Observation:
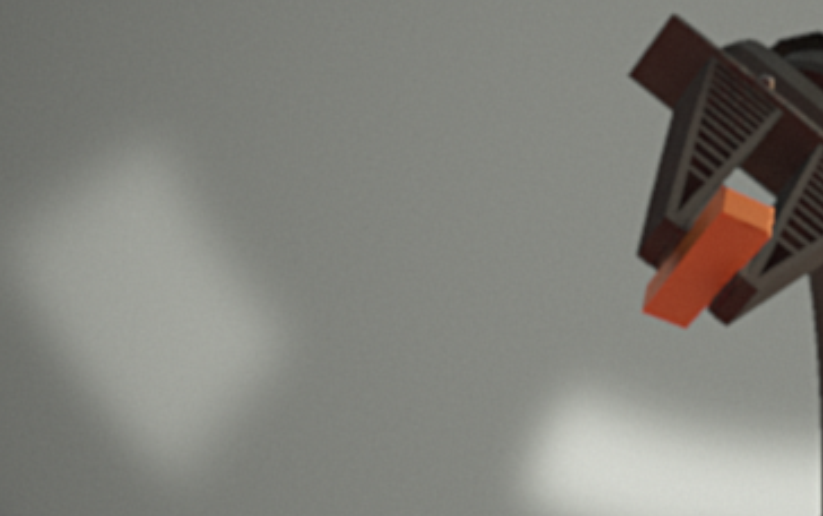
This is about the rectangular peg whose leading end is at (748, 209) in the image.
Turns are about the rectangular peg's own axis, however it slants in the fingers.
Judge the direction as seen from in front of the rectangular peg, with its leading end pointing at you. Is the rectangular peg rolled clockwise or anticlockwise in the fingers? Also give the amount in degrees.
Anticlockwise, 21°

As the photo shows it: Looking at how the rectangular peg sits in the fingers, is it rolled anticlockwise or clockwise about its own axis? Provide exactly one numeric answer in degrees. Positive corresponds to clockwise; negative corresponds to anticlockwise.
-21

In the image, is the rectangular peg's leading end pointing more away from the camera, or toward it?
Toward

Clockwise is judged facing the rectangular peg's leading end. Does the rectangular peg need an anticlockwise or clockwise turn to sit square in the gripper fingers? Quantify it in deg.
Clockwise, 21°

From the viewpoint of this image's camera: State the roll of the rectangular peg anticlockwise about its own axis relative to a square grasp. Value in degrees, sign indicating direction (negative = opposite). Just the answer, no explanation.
21
